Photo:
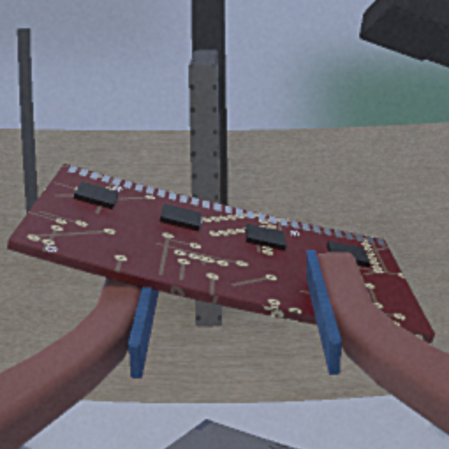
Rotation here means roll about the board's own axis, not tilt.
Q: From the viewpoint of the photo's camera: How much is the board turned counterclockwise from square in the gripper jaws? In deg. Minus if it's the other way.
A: -15.1

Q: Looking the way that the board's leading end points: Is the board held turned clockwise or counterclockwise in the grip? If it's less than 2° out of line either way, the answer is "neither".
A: Clockwise
